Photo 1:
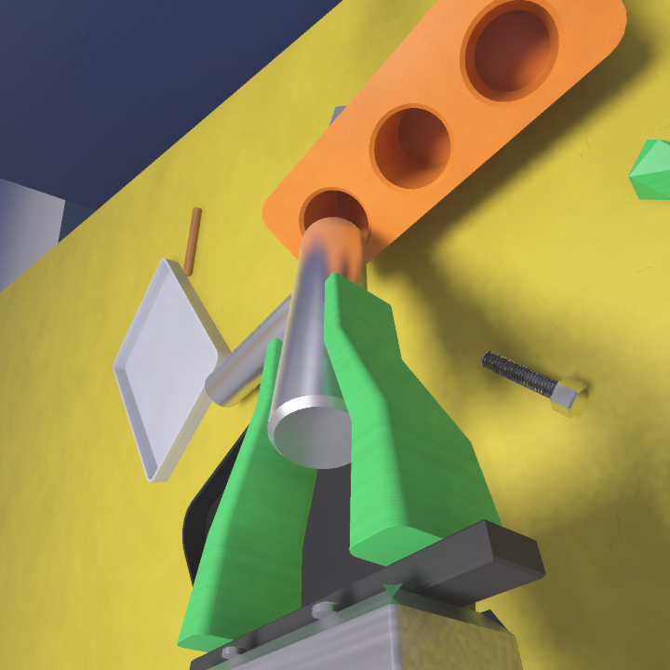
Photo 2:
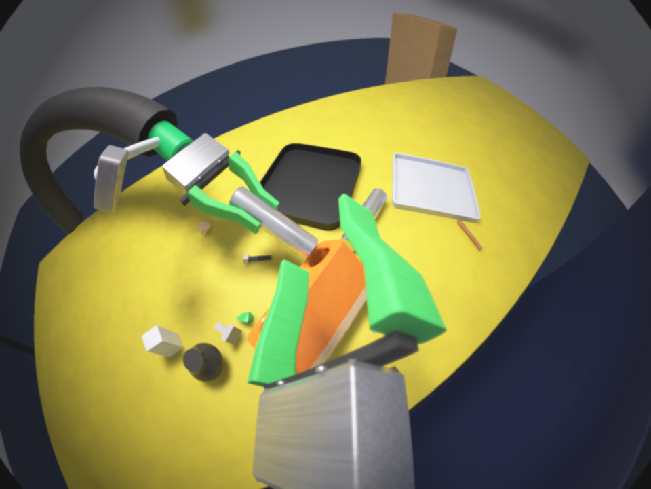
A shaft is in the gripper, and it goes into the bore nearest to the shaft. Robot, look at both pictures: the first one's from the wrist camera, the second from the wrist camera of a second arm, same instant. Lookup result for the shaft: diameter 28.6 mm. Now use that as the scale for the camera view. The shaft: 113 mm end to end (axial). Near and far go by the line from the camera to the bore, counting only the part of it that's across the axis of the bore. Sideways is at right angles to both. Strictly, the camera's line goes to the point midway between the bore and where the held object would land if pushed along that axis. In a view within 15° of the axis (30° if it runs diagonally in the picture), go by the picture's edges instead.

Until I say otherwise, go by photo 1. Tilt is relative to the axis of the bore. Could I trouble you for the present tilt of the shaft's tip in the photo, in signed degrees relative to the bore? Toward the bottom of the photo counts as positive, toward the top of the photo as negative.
-6°
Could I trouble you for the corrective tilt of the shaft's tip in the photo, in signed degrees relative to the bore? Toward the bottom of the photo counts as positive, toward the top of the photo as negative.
+6°
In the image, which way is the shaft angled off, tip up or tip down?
Tip up
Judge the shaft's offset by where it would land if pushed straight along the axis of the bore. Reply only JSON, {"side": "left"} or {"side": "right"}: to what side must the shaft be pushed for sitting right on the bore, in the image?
{"side": "left"}
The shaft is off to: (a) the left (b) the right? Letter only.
b
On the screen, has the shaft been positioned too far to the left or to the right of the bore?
It has been positioned too far to the right.
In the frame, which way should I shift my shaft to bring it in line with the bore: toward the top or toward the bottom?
top
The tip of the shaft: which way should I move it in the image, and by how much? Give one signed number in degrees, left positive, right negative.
-16°
